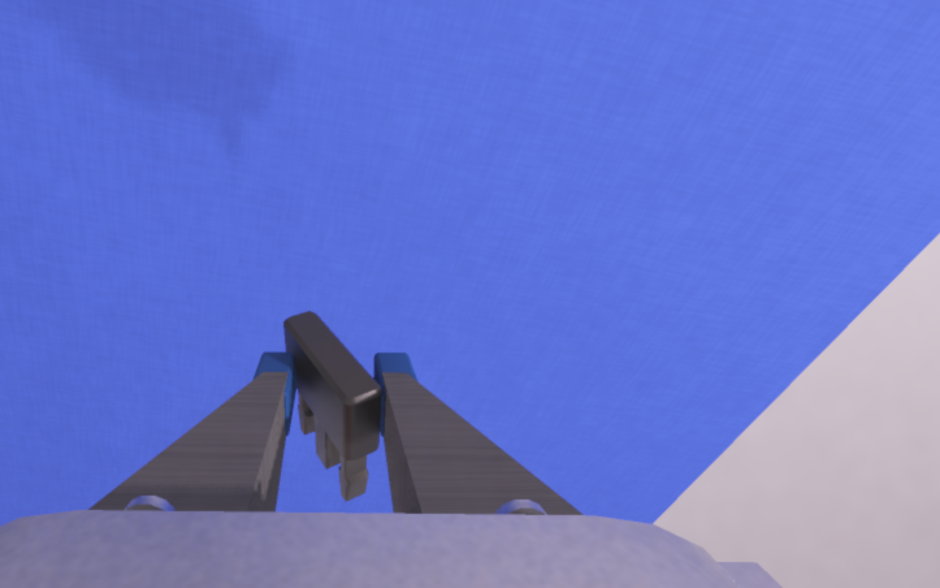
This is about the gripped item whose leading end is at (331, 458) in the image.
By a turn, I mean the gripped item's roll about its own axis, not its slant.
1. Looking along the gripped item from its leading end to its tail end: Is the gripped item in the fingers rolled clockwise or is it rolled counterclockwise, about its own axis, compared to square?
Clockwise
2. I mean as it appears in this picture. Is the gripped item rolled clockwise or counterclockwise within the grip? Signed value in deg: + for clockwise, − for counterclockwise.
-28
